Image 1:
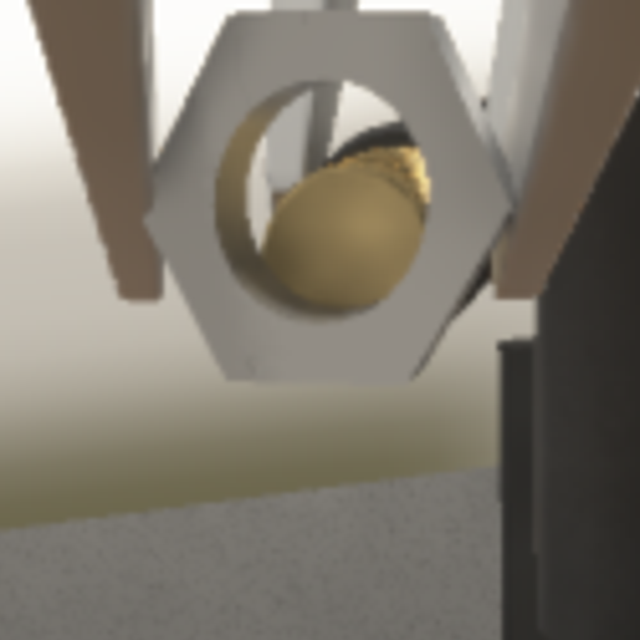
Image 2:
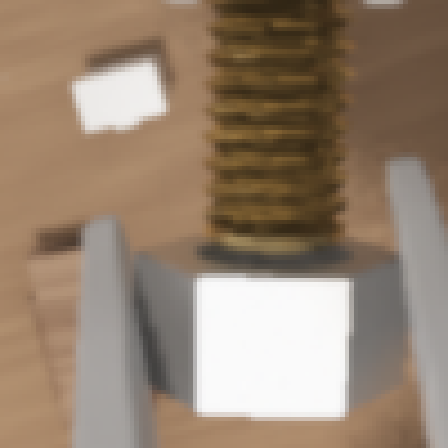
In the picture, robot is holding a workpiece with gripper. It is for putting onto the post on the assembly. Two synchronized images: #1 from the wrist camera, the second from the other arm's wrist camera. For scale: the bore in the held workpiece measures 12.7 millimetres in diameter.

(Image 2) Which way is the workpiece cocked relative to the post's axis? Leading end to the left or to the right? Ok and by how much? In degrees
0.0°
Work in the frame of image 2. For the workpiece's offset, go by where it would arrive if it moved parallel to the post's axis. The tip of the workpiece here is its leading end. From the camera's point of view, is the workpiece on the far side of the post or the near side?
The near side
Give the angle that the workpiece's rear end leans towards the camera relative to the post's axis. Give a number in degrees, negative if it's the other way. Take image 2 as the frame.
1.1
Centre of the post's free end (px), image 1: [346, 267]
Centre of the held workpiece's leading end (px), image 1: [346, 197]
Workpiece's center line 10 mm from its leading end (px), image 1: [320, 205]
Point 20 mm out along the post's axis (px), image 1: [290, 302]
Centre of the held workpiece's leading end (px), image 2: [273, 253]
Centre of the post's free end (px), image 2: [274, 238]
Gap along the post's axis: 0.3 mm
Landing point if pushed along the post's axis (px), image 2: [273, 248]
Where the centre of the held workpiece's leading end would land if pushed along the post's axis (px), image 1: [347, 197]
